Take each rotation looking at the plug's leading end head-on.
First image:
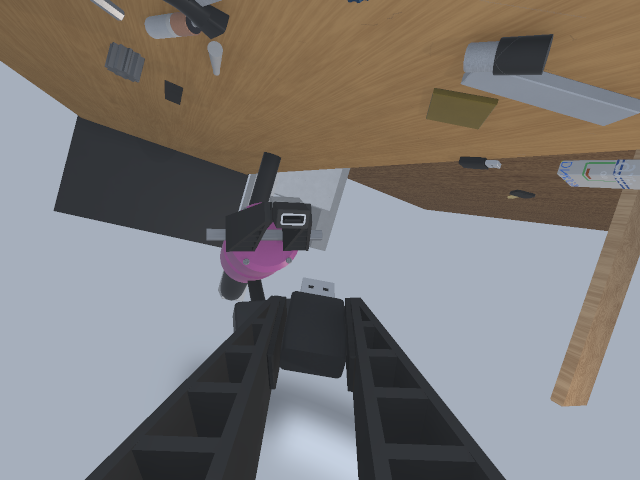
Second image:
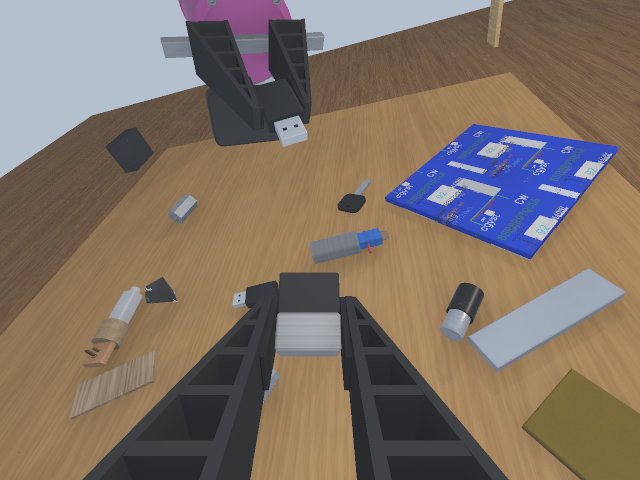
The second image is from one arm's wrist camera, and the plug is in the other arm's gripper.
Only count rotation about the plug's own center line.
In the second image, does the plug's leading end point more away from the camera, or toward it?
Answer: Toward
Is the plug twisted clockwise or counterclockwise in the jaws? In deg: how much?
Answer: Counterclockwise, 10.6 deg
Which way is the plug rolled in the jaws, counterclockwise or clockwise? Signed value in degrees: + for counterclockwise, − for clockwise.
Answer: 10.6
